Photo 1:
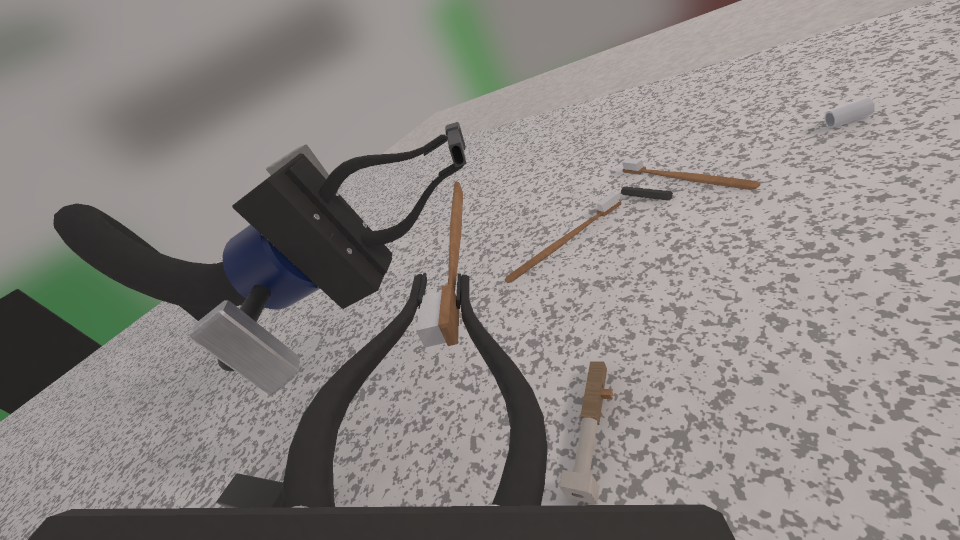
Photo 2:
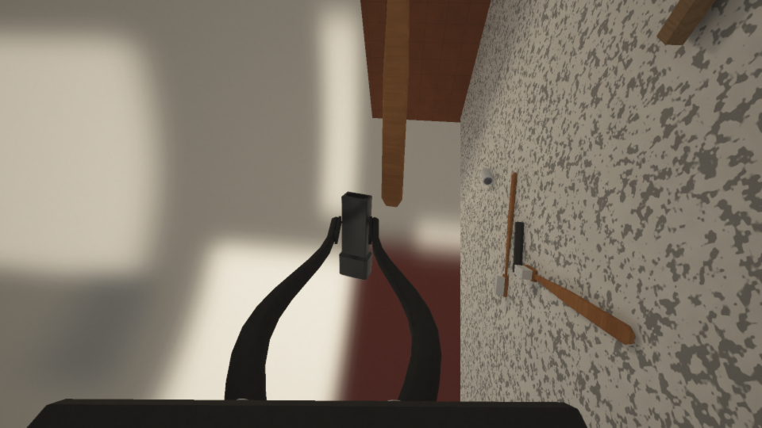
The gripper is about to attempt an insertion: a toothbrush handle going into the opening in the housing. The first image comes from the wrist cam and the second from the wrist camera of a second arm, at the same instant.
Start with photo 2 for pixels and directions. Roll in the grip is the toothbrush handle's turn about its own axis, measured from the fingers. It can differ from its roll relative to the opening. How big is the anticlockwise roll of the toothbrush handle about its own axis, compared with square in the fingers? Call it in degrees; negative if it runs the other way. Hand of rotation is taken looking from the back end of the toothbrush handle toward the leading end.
+17

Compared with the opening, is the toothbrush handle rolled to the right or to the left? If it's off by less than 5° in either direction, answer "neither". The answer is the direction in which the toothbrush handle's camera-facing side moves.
neither

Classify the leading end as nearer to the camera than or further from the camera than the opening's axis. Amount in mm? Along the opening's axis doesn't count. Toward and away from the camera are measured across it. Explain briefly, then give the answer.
Photo 2: leading end at [391, 205], opening at [357, 195]
Photo 1: leading end at [458, 186], opening at [457, 155]
Let g be the gap along the axis, d the offset away from photo 2's camera, and s the offset to the right in photo 2
s ≈ 18.5 mm
In photo 2 it looks -4.5 mm out along the axis: 0.93 g + 0.37 d - 0.02 s = -4.5
In photo 1 it looks -1.9 mm across the axis (right is positive): 0.89 d + 0.46 s = -1.9
Solving: g = 0.2 mm, d = -11.7 mm
Answer: 11.7 mm nearer

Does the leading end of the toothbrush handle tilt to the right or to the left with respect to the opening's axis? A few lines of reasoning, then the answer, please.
Leading end at [391, 205]
50 mm back along its center line: [394, 102]
If it were straight, that would be at [399, 102]
The difference has a component of 4.7 px to the left
At about 2.27 px/mm, that's 4.7 / 2.27 = 2.1 mm
Its back end leans asin(2.1 / 50) = 2° that way, so its leading end points to the right
Answer: right

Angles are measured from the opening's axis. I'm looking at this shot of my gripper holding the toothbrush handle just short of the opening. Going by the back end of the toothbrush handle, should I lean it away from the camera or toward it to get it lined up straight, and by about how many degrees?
Away from the camera, 3°

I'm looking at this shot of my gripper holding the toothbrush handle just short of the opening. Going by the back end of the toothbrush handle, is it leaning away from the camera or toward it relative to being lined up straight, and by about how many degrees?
Toward the camera, 3°
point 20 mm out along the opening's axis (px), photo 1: [458, 164]
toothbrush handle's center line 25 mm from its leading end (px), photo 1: [457, 201]
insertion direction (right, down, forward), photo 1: [-0.09, -0.55, 0.83]
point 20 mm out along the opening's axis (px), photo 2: [357, 159]
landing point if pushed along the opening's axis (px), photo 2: [391, 205]
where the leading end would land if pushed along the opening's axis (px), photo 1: [458, 186]
